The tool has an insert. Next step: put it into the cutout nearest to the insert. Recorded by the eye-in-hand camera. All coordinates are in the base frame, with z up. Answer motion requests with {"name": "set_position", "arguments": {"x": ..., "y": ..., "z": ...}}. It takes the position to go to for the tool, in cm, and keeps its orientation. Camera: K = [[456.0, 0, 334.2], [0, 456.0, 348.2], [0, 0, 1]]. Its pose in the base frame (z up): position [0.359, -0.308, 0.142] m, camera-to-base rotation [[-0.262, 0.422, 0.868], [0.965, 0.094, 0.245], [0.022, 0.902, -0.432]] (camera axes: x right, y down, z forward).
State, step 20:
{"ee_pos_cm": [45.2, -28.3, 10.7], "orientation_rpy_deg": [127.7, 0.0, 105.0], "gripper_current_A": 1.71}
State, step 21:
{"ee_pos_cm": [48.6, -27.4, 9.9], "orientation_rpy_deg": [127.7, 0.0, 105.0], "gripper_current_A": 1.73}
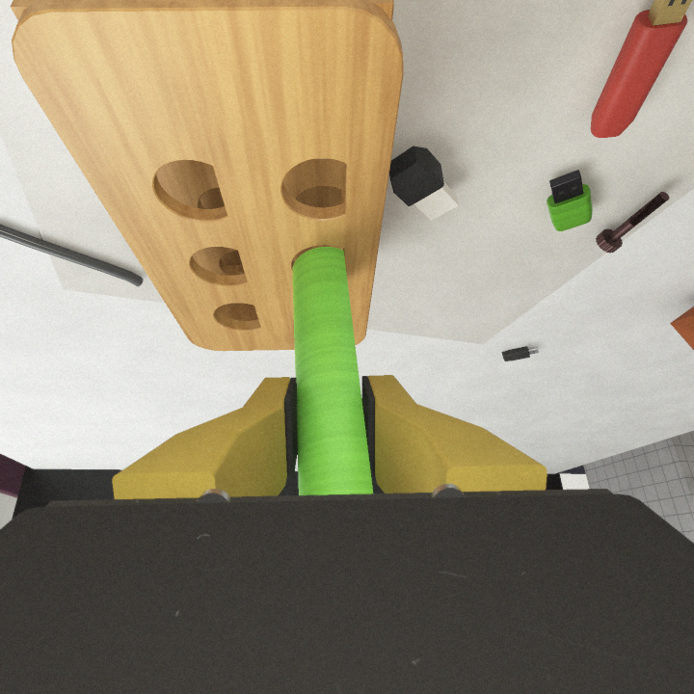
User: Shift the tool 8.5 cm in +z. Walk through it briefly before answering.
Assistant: Now at [48.6, -27.4, 9.9]
Move by [0.0, 0.0, 8.5]
x: 48.6 + 0.0 = 48.6
y: -27.4 + 0.0 = -27.4
z: 9.9 + 8.5 = 18.4
So: {"name": "set_position", "arguments": {"x": 48.6, "y": -27.4, "z": 18.4}}

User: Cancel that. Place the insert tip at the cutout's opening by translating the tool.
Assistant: {"name": "set_position", "arguments": {"x": 48.6, "y": -27.4, "z": 9.7}}

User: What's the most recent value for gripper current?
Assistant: 1.73 A
